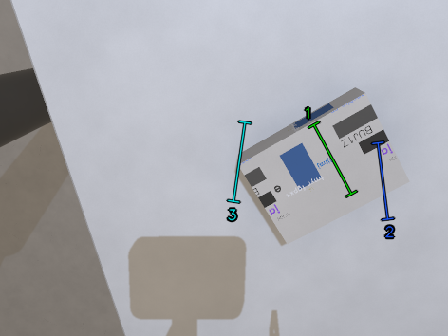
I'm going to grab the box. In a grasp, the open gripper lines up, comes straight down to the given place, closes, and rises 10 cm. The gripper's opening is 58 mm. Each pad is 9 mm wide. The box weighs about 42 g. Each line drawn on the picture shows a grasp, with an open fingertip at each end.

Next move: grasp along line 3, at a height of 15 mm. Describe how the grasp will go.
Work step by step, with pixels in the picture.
Open fingertips: (233, 201) and (244, 122)
Way in: clear.
The fingers overlap it by 12 mm from their tips.
They meet a corner or a slope.
That's too steep for friction to hold.
Answer: It slips out as the fingers close.
